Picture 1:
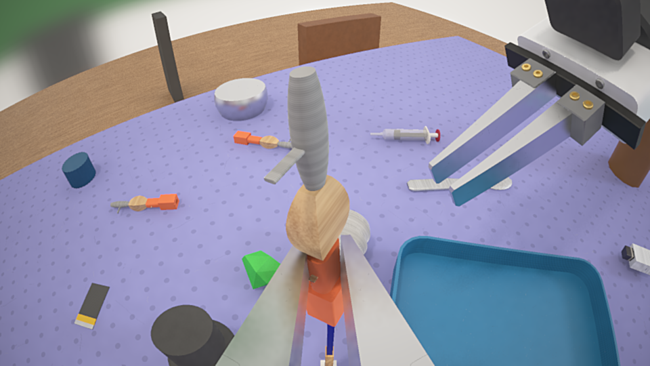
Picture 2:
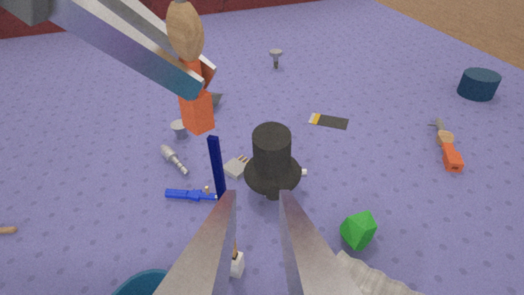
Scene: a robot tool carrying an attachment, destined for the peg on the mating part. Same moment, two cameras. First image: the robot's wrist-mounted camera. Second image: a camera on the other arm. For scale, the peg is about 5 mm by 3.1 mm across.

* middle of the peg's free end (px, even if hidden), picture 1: [332, 293]
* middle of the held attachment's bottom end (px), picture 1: [329, 306]
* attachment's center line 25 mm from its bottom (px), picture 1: [324, 266]
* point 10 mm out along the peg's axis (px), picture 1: [332, 279]
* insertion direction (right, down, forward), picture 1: [0.00, 0.74, 0.67]
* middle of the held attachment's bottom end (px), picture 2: [199, 127]
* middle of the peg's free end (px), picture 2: [212, 136]
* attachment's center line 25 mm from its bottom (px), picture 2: [191, 79]
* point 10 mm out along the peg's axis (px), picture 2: [209, 119]
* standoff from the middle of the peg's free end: 3.6 mm
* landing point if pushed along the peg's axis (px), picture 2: [200, 133]
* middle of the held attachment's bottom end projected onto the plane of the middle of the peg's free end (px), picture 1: [329, 310]
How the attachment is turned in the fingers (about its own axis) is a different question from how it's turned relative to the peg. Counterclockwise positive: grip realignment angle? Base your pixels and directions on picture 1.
+29.1°
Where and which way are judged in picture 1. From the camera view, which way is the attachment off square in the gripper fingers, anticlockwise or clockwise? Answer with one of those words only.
clockwise
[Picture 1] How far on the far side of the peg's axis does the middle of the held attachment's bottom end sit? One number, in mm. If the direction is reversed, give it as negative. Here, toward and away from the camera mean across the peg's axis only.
-7.2
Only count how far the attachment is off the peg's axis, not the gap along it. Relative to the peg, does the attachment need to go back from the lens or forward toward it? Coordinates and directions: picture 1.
Back from the lens, 7.2 mm.
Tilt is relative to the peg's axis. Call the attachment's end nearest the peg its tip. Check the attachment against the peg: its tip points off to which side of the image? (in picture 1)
Right
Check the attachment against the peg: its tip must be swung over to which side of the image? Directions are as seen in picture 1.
Left
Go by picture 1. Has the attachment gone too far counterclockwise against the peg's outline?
No
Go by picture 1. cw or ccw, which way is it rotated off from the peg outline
cw
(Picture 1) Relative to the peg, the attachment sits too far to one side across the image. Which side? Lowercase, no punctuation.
left
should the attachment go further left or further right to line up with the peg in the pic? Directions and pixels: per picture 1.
further right
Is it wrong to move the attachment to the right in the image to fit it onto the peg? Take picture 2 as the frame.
No
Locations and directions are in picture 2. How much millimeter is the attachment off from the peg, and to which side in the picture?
5.5 mm to the left
